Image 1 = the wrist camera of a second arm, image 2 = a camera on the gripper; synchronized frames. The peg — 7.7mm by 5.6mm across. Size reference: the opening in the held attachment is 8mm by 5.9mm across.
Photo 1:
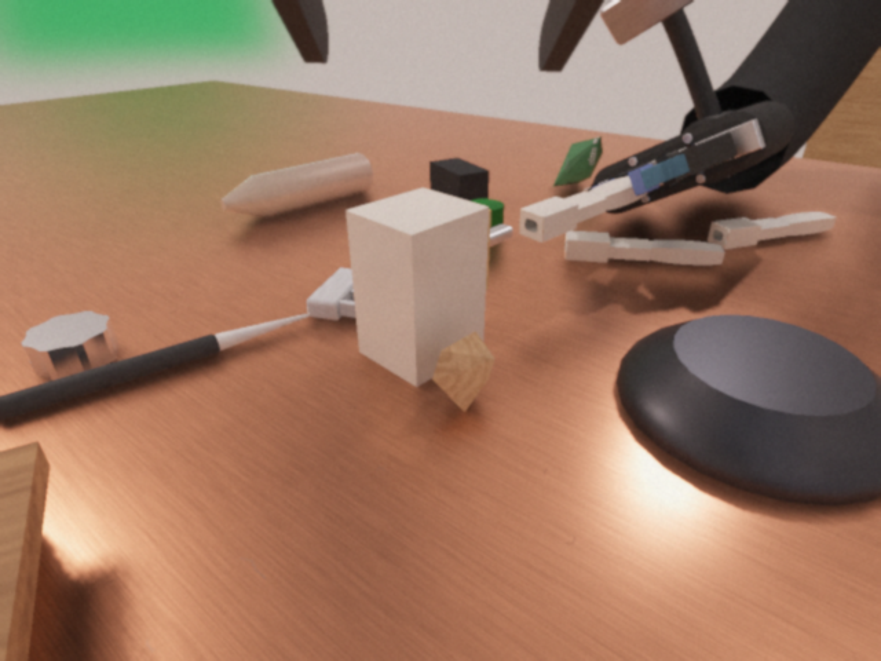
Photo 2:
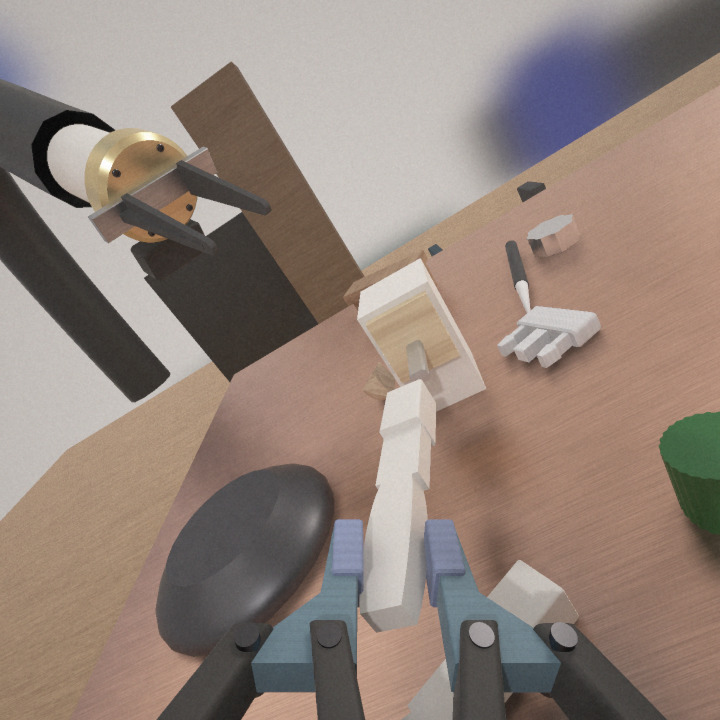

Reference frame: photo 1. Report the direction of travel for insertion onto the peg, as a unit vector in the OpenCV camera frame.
[-0.70, 0.37, -0.61]
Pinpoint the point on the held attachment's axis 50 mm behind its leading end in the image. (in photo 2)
(401, 497)
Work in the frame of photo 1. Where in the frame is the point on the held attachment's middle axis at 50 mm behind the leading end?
(599, 199)
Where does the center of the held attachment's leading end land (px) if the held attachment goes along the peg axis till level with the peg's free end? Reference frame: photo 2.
(409, 381)
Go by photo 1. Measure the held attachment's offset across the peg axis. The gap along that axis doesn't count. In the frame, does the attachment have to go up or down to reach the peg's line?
It has to go up in the frame.
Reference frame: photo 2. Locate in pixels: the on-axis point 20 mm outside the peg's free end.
(424, 404)
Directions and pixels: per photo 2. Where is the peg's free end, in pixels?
(419, 377)
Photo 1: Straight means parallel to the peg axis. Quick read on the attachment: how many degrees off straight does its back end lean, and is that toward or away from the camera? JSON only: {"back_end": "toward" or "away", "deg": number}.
{"back_end": "toward", "deg": 6.7}
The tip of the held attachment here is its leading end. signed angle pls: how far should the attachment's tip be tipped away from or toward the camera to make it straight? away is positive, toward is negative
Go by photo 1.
-6.7°
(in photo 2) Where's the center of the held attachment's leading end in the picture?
(411, 398)
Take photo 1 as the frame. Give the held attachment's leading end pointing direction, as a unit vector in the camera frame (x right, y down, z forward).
[-0.78, 0.36, -0.51]
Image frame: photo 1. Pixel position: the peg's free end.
(505, 231)
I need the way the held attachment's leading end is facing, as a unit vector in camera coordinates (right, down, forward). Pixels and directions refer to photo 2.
[0.16, -0.47, 0.87]
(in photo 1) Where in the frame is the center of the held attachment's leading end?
(531, 225)
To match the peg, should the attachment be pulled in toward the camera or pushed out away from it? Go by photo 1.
Pushed out
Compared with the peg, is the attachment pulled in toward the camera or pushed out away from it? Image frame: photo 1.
Pulled in
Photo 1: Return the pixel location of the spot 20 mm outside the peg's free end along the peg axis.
(532, 220)
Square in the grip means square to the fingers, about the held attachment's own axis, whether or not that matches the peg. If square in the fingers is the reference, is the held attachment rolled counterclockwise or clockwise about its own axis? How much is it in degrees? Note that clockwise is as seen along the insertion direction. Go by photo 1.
Counterclockwise, 31.3°
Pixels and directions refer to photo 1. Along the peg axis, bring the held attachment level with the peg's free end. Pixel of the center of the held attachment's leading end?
(513, 233)
